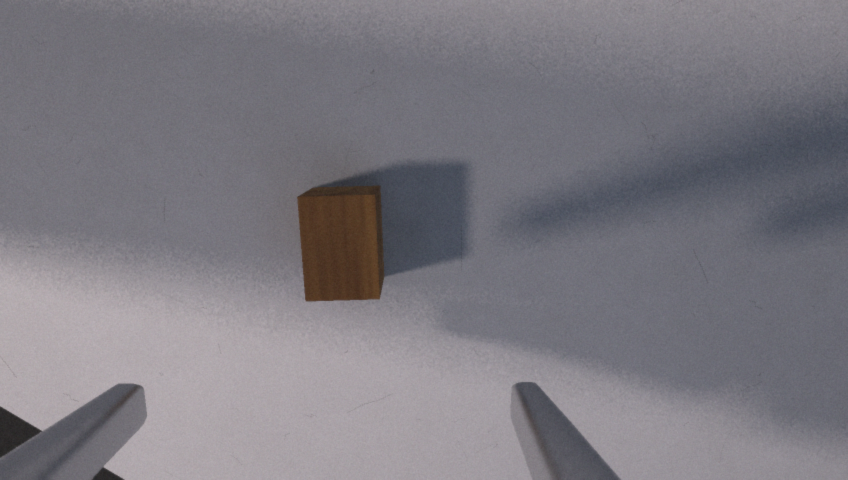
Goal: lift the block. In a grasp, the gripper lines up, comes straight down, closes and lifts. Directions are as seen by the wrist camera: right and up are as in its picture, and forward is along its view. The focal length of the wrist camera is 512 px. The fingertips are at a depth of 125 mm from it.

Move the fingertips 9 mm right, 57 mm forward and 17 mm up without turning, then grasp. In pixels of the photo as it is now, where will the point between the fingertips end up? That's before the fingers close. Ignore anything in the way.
(385, 302)

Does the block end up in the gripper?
No.

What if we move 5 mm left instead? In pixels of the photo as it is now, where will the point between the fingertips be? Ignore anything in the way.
(310, 401)

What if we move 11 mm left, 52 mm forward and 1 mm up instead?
(326, 352)

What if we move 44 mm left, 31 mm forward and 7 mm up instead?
(203, 348)

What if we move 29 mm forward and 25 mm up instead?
(347, 288)
